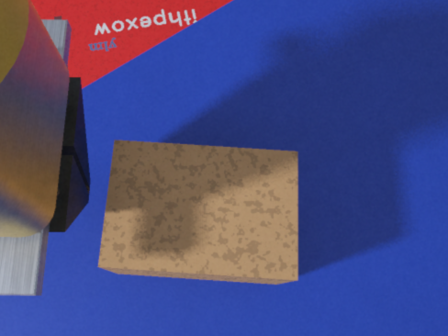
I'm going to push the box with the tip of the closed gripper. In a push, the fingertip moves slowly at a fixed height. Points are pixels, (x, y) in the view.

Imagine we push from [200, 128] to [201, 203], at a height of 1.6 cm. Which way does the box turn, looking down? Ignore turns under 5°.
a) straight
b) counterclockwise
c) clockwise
a
